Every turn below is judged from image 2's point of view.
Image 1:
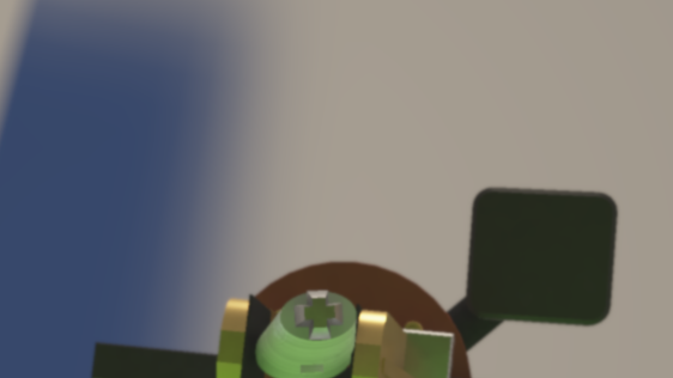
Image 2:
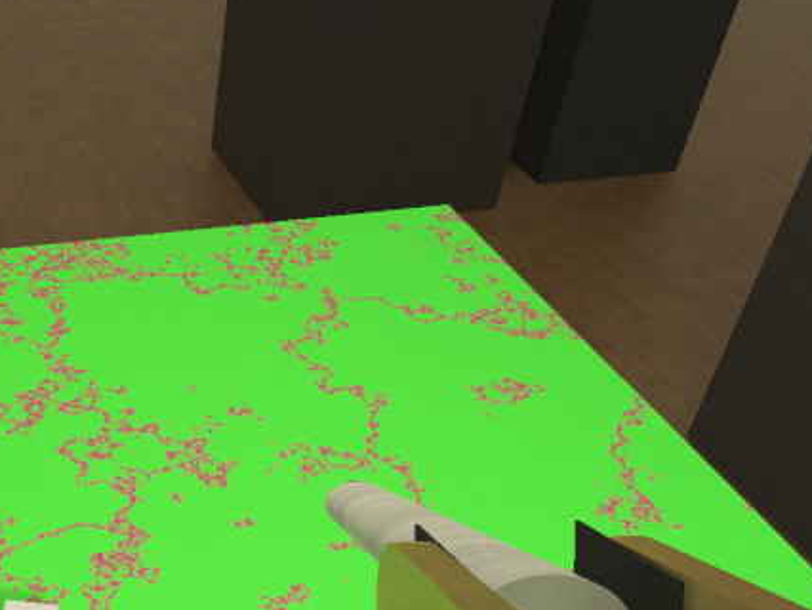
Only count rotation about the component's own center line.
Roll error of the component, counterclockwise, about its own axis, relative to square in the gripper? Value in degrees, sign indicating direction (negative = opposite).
-9
